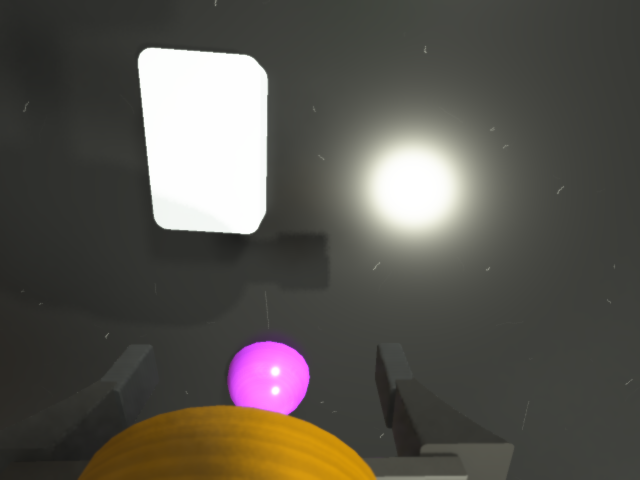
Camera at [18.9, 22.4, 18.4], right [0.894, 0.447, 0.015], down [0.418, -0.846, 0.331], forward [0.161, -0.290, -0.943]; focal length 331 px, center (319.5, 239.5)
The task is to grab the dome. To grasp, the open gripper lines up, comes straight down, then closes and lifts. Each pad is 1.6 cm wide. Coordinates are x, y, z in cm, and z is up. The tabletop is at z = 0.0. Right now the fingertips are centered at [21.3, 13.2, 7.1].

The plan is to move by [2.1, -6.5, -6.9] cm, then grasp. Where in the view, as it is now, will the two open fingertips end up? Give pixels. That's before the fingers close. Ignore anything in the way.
[203, 375] and [337, 374]

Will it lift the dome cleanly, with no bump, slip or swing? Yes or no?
Yes

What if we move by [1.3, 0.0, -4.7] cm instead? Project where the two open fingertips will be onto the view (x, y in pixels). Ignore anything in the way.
[218, 313] and [381, 312]

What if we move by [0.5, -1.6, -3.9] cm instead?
[188, 339] and [355, 339]

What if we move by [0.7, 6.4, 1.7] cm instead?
[215, 255] and [503, 254]

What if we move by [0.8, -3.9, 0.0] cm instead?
[146, 433] and [347, 431]

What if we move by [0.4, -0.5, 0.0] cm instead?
[162, 376] and [377, 374]

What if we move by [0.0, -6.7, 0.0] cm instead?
[112, 469] and [305, 466]

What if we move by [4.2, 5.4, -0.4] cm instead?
[306, 293] and [531, 292]

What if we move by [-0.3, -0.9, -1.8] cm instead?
[162, 349] and [354, 348]
